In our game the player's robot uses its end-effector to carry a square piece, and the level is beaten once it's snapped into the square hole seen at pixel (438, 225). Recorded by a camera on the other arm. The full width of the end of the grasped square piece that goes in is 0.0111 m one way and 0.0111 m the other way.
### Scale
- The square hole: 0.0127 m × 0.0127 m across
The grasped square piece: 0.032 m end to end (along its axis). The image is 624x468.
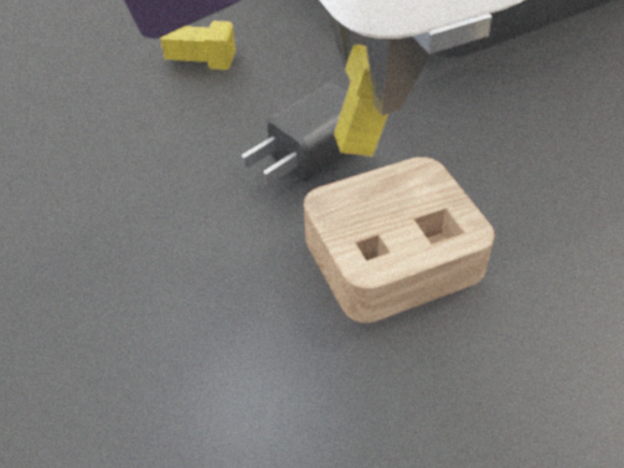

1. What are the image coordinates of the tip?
(352, 145)
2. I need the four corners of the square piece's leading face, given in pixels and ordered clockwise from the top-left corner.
(335, 135), (363, 139), (370, 156), (341, 152)
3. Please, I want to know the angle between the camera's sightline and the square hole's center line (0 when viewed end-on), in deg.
43.3°
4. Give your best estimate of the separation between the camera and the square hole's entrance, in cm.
23.7 cm
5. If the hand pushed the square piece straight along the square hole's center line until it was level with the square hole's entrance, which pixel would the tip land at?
(351, 188)
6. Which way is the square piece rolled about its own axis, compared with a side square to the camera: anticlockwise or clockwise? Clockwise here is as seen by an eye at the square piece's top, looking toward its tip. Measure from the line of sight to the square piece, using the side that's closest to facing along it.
anticlockwise
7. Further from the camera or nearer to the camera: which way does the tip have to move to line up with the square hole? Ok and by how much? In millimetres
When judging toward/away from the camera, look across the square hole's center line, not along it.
nearer, 14.1 mm
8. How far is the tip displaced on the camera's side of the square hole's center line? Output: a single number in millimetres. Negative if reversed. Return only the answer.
-14.1
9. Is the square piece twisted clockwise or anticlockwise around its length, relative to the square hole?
clockwise
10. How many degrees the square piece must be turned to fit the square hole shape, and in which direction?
13.2° counterclockwise
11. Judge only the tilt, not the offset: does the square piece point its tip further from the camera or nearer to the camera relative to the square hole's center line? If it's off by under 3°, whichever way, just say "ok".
nearer
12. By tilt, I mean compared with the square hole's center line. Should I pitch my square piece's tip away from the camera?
Yes.
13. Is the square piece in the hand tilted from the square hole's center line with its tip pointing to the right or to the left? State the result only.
left
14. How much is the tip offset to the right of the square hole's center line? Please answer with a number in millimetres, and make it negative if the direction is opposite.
-30.8
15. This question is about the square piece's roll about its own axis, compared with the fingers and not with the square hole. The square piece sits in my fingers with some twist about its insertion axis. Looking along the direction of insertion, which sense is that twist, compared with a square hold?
Clockwise
